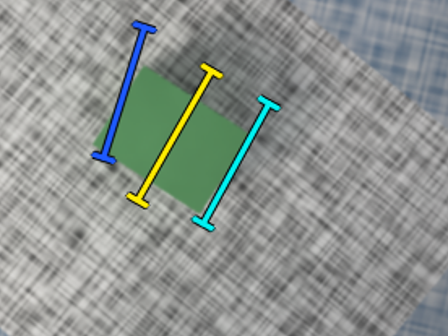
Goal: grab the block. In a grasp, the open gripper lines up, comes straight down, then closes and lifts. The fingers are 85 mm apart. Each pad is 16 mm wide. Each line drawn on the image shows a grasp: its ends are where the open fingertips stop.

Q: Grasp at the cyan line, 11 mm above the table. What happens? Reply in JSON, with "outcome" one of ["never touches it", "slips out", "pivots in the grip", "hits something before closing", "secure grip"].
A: {"outcome": "slips out"}
